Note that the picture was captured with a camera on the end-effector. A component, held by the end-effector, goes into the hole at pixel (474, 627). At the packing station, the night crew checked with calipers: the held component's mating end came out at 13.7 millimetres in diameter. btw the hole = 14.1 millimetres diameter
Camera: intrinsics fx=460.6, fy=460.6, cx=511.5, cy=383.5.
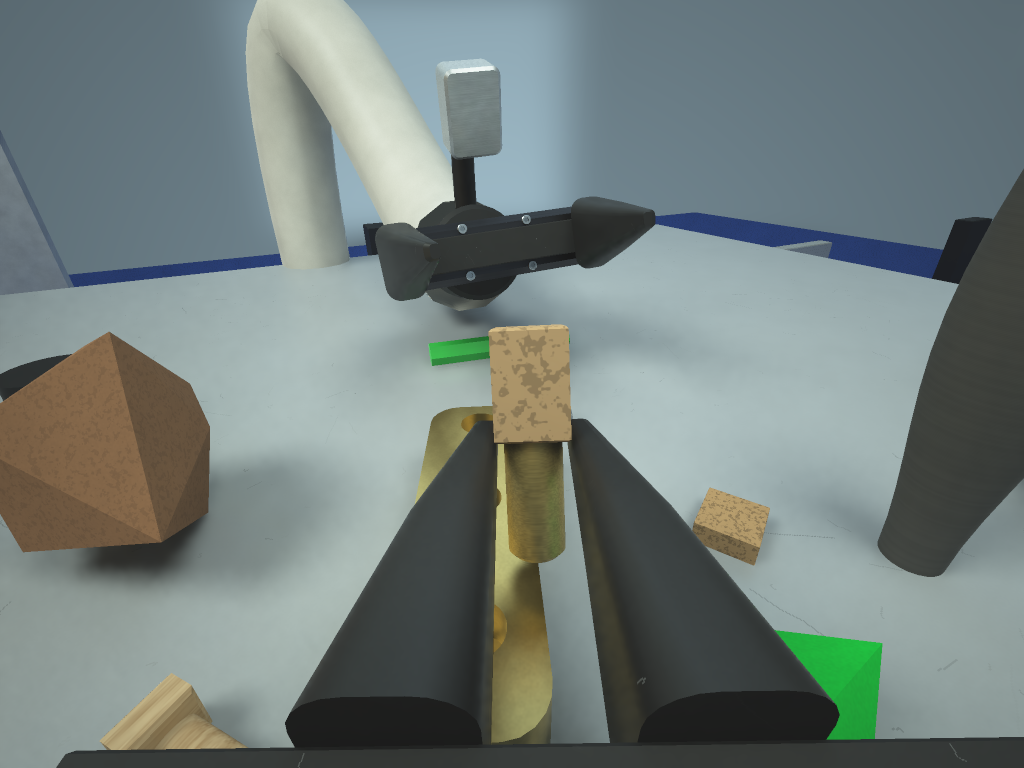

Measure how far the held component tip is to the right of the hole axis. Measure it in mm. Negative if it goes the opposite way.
15

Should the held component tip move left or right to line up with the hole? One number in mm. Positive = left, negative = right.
15

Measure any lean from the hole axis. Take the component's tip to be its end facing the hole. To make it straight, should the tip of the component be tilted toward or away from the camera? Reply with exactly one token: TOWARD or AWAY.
AWAY

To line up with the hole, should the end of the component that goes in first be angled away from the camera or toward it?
away

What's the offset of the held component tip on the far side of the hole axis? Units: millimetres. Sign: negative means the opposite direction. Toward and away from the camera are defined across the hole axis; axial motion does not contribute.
15
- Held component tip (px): (537, 551)
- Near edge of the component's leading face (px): (539, 563)
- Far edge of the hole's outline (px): (475, 599)
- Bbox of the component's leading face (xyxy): [515, 540, 559, 563]
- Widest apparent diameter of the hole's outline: 66 px
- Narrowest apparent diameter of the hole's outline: 59 px
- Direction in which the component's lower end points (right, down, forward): [0.04, 0.99, 0.15]
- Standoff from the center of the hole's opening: 6 mm
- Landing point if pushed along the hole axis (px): (537, 567)
